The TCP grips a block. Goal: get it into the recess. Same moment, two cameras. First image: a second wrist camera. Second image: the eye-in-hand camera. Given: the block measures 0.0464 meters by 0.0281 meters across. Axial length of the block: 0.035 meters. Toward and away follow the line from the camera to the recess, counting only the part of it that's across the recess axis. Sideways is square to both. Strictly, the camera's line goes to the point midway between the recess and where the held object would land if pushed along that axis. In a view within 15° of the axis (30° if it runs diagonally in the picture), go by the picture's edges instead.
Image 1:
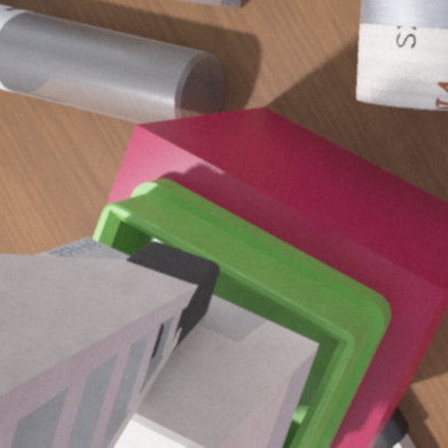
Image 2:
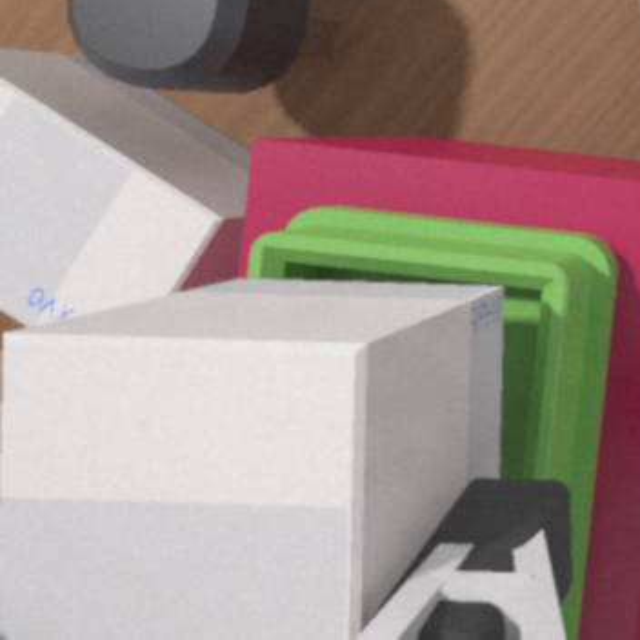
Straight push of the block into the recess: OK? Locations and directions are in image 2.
No. Roll the block 5° clockwise, as seen from its tail end. Then guide it straight in.
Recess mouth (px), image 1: (195, 348)
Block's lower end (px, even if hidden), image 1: (181, 356)
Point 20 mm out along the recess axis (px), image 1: (123, 399)
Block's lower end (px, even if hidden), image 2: (369, 497)
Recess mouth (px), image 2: (385, 488)
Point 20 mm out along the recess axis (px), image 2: (295, 554)
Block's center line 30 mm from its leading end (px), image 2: (208, 613)
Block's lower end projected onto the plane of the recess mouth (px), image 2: (384, 486)
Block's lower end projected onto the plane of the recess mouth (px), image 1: (193, 347)
